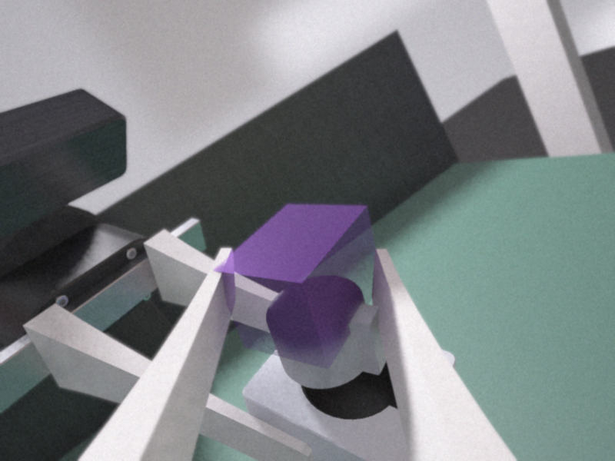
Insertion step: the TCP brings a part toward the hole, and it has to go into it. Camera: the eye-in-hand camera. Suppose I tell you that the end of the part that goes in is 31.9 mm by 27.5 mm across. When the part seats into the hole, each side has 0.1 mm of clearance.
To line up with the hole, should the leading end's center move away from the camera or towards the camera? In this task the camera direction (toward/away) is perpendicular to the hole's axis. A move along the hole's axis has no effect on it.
towards
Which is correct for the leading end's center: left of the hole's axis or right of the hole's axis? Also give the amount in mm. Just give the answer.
5.8 mm left
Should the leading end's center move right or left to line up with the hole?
right
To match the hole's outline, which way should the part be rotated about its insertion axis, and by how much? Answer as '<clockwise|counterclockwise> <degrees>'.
clockwise 2
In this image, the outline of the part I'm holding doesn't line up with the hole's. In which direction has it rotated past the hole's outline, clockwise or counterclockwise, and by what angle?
Counterclockwise, 2°.
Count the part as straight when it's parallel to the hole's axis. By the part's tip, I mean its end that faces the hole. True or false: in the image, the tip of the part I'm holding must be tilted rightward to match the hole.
False
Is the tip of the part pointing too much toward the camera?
Yes
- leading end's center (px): (328, 352)
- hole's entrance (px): (350, 373)
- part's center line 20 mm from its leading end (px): (312, 299)
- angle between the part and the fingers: 85 degrees
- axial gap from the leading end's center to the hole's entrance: 4.7 mm
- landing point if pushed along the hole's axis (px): (329, 363)
